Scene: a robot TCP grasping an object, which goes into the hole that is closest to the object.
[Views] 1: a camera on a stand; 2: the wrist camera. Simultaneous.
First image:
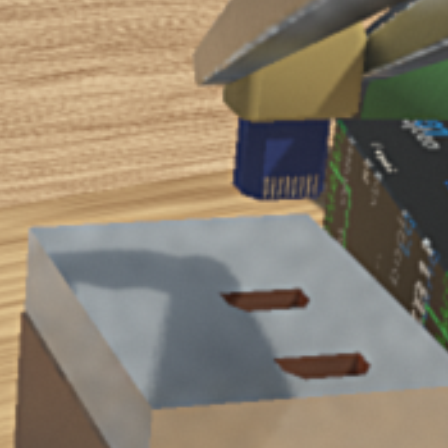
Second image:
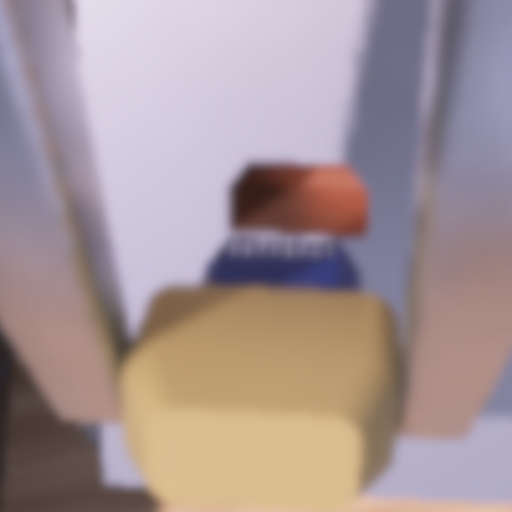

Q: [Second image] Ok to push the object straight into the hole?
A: Yes. It's lined up and straight, so push it straight in.
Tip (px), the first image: (280, 191)
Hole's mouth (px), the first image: (268, 300)
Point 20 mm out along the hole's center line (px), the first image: (280, 186)
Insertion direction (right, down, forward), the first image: [-0.07, 0.90, 0.44]
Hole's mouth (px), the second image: (297, 199)
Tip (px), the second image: (283, 275)
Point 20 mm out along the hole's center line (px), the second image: (283, 281)
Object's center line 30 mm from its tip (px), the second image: (255, 445)
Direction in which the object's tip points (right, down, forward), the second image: [0.02, -0.52, 0.85]
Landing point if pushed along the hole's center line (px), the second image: (297, 197)
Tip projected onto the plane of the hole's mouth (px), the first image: (268, 300)
